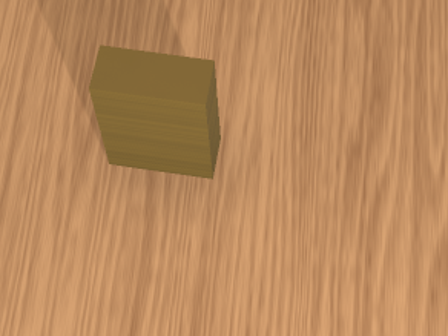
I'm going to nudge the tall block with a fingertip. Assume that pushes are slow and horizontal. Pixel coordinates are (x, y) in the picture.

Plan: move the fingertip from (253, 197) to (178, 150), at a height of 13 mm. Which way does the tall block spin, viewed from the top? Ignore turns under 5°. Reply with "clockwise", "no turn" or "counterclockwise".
no turn
